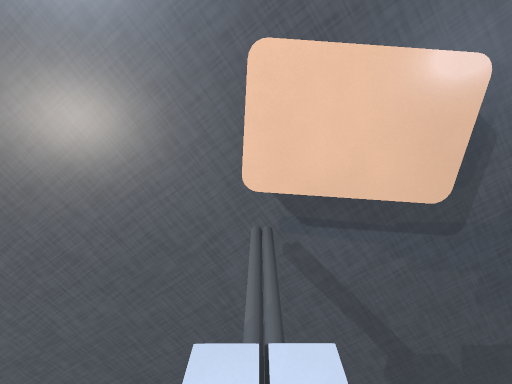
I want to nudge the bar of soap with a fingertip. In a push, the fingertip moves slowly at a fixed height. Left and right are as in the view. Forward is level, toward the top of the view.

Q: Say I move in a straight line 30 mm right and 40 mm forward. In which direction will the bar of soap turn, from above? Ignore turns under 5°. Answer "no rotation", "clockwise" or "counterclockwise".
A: no rotation
